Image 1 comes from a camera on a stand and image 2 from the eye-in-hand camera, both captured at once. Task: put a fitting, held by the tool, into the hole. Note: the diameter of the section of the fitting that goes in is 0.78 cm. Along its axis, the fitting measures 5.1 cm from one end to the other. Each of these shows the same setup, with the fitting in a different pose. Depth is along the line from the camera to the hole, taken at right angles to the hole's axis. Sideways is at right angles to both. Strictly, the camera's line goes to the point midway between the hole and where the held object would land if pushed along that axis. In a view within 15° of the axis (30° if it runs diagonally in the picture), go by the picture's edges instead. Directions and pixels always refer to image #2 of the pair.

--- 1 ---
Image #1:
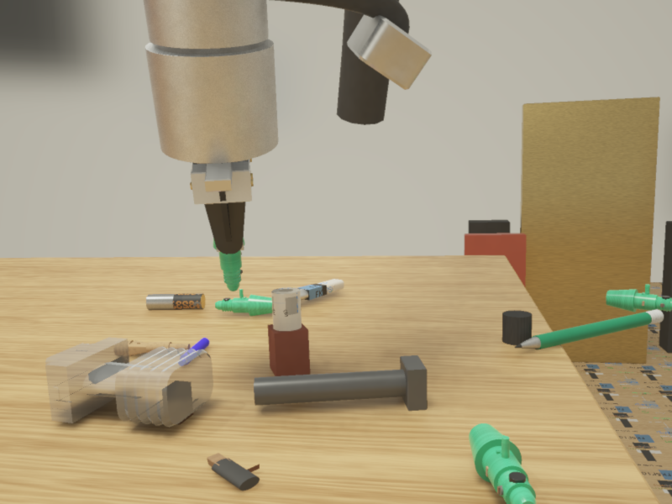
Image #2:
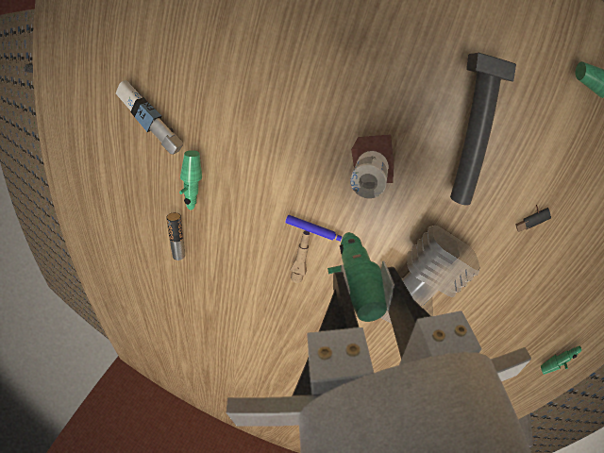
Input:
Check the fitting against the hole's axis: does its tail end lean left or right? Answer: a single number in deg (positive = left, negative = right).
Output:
-21
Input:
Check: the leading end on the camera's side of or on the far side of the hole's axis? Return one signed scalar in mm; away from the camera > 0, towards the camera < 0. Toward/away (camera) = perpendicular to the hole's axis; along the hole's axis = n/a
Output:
+32.0
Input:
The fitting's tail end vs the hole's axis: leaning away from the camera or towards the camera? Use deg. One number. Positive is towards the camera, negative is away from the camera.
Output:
+3
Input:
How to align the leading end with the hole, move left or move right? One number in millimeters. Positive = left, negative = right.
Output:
-1.9
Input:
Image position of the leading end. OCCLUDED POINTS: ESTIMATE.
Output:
[348, 236]
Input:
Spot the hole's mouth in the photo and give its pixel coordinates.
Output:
[368, 182]
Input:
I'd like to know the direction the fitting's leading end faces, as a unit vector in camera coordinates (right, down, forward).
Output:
[-0.06, -0.55, 0.84]

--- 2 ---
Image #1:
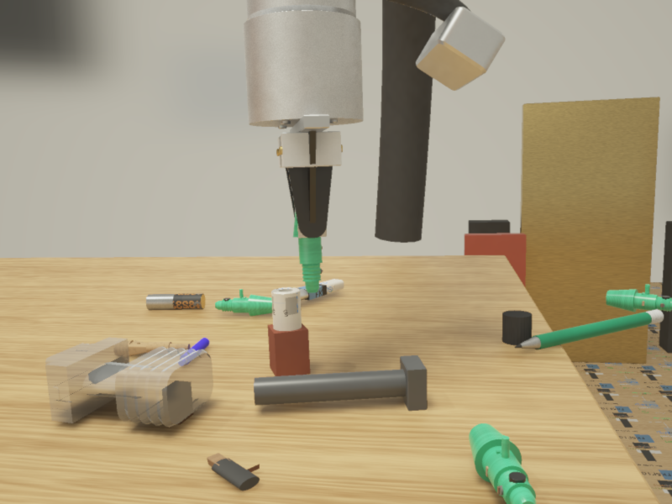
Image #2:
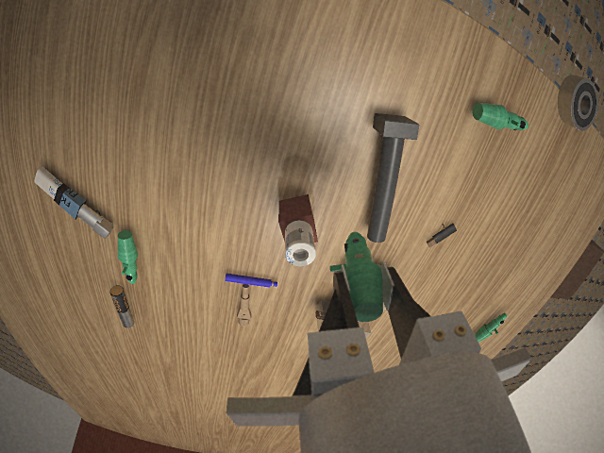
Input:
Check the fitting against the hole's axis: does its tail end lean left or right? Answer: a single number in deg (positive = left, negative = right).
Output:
+6
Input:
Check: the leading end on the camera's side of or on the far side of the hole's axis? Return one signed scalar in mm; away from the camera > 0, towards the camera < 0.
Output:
-8.4
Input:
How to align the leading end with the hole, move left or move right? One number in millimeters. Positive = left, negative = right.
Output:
+30.5
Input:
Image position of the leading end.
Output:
[354, 235]
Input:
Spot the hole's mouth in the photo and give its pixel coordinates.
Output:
[300, 255]
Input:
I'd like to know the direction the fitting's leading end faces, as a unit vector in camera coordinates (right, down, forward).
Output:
[0.04, -0.56, 0.83]

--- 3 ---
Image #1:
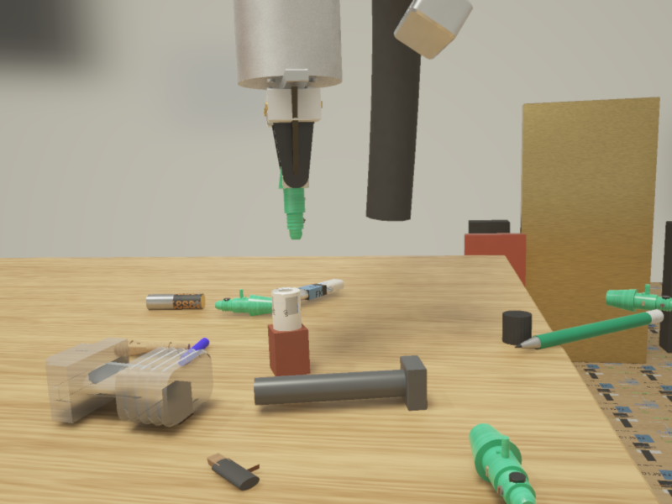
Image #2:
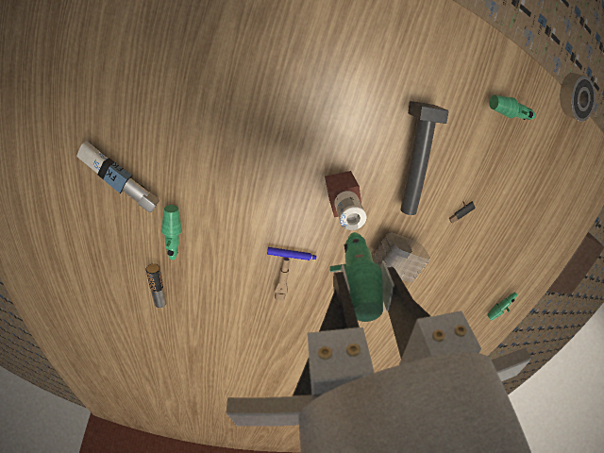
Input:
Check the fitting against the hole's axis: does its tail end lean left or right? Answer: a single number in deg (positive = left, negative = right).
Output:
+5
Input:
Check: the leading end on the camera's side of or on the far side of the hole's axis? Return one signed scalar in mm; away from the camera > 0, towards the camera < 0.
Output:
-9.6
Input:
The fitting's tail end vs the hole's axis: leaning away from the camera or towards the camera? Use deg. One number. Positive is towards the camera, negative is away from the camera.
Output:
+2
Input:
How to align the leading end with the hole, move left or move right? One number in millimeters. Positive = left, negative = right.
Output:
-3.0
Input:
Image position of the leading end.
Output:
[354, 236]
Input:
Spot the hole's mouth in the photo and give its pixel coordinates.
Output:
[353, 219]
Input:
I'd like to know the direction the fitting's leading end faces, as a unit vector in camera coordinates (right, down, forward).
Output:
[0.04, -0.55, 0.84]
